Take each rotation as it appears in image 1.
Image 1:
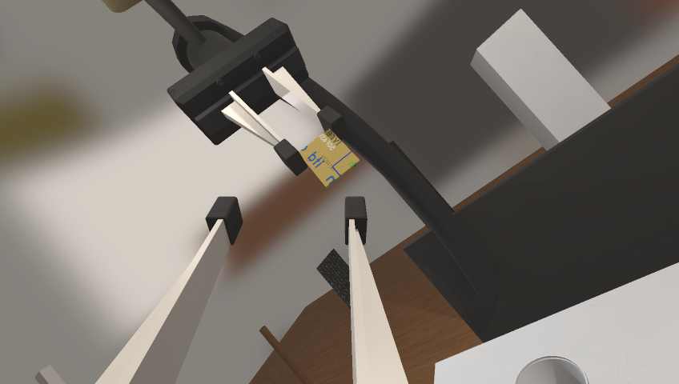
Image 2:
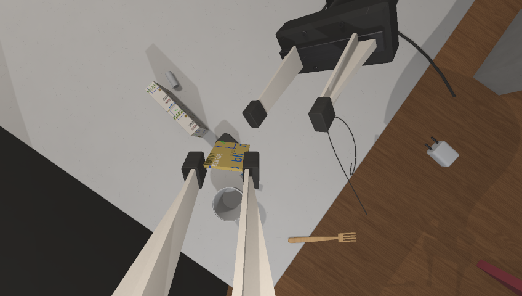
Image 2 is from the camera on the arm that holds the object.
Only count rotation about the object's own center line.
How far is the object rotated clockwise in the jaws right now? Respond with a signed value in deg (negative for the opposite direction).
-5
